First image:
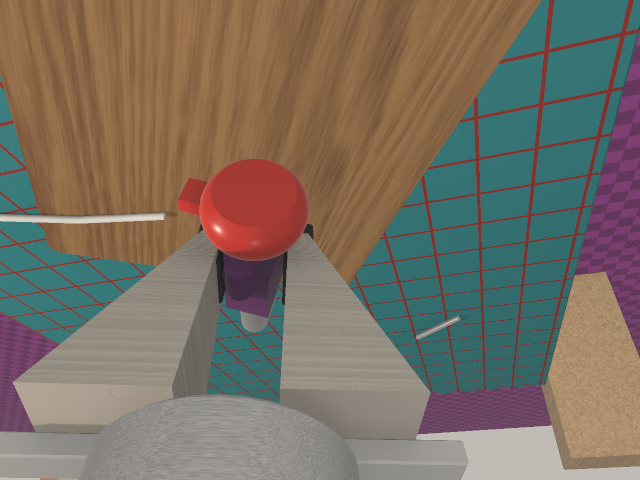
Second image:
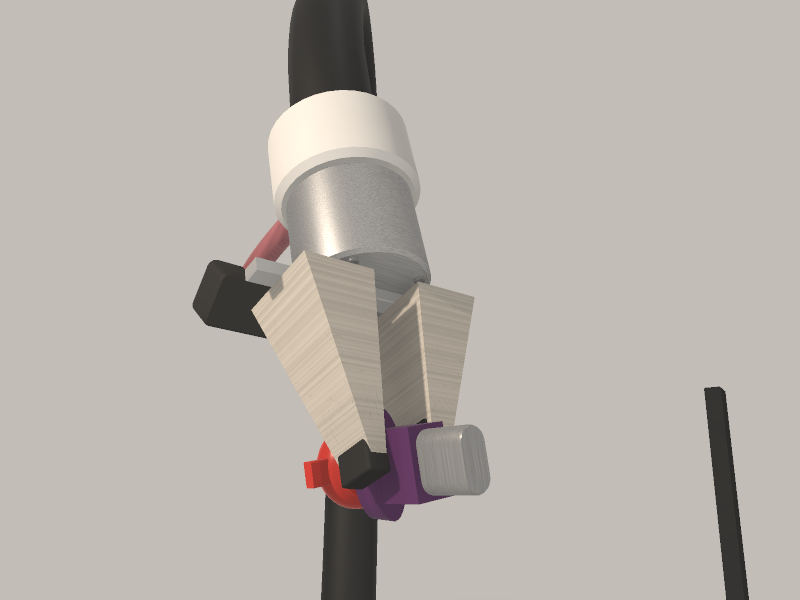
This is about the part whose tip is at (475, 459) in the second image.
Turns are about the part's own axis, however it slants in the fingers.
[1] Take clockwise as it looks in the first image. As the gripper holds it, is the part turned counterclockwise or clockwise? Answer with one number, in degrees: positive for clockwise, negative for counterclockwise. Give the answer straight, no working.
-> 13
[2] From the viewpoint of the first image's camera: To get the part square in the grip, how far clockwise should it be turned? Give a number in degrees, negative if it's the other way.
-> -13
